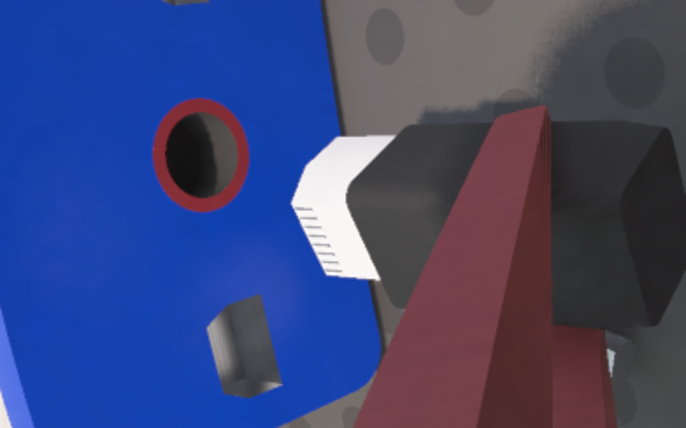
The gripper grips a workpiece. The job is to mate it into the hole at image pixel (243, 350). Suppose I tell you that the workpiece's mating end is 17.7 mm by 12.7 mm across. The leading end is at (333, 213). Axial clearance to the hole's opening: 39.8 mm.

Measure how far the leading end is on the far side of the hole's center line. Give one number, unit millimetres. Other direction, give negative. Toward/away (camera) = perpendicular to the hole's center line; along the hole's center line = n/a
-10.5
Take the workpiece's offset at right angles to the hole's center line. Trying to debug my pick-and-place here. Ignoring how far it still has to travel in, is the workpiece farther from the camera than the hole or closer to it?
Closer
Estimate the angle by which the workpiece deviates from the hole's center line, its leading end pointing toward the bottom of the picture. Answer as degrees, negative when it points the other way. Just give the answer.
-2.7
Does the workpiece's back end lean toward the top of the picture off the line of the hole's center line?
no
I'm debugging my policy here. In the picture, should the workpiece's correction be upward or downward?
Downward
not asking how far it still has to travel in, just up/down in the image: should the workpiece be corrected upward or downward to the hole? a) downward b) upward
a
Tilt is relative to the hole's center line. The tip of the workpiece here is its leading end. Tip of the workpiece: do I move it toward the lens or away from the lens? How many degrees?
Away from the lens, 9.3°
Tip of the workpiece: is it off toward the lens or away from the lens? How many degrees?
Toward the lens, 9.3°
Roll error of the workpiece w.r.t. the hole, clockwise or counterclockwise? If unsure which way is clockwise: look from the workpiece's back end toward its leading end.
counterclockwise
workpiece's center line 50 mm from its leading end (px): (657, 226)
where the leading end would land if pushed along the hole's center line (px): (200, 220)
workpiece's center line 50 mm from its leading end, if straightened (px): (623, 197)
